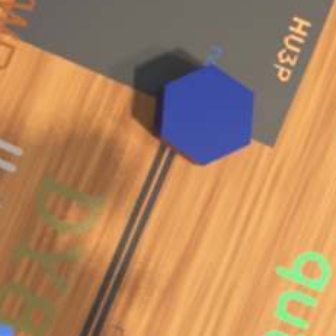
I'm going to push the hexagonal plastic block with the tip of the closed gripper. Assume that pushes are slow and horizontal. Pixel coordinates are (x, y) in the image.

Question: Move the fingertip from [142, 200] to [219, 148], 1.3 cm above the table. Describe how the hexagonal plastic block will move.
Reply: It slides, and turns counterclockwise by about 30° (seen from above).
